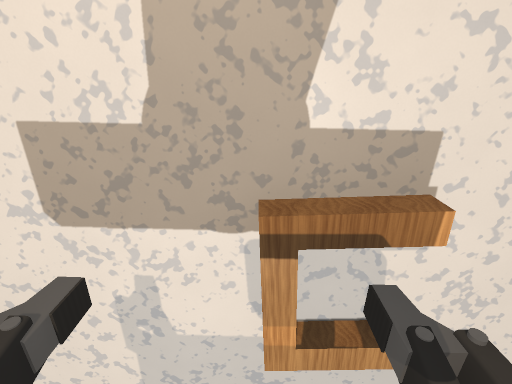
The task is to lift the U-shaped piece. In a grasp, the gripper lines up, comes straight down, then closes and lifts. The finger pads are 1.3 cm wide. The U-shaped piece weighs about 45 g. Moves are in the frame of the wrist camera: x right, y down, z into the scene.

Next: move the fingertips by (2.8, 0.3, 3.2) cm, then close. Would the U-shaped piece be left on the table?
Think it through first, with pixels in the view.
Open fingertips: (186, 273) and (395, 278)
Their height above the table: 1.4 cm
Way in: clear.
The fingers overlap it by 0.4 cm from their tips.
Width at the pads: 1.7 cm
Once gripped, the pads press on it head-on.
Weight: about 45 g
Center of mass: (323, 290), 2.8 cm horizontally from the middle of where it's gripped
The pads can hold that.
Answer: No
